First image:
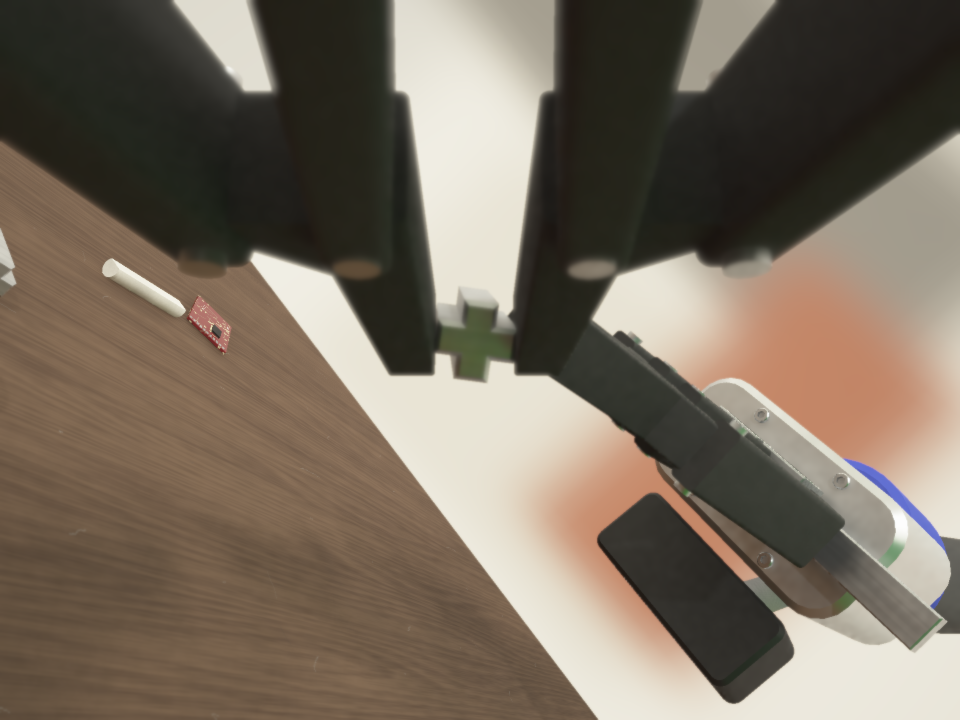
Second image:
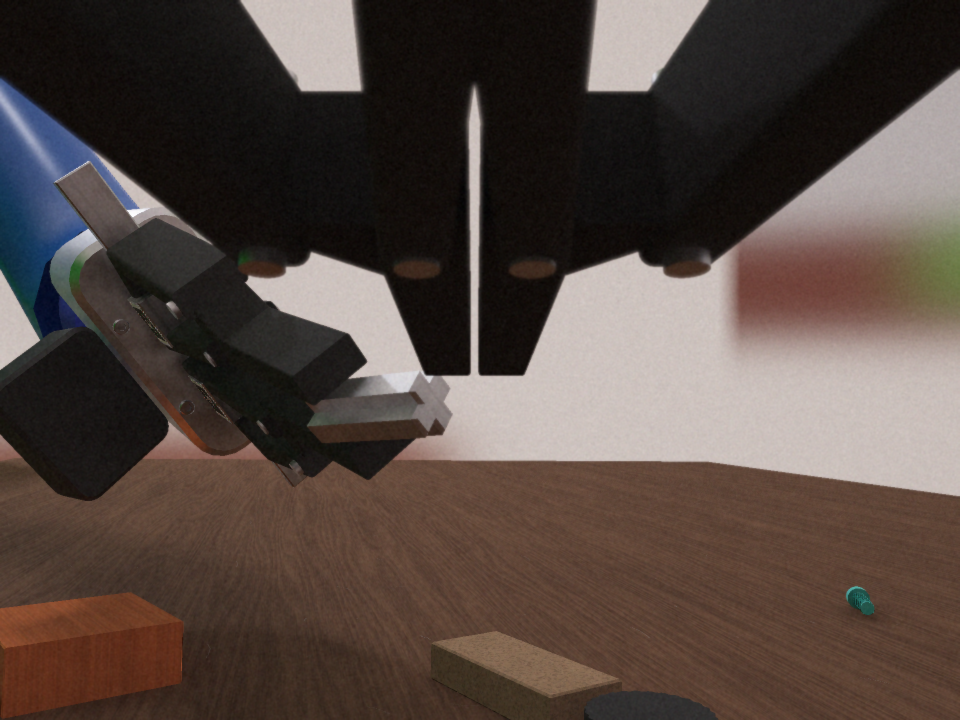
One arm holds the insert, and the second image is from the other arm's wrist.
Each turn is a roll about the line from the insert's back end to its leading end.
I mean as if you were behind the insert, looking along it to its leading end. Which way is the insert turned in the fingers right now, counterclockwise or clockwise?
Clockwise

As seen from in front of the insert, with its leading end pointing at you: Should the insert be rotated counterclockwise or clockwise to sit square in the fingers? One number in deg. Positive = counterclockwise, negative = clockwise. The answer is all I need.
-8

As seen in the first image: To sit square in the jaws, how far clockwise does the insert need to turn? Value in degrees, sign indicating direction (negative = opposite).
-8
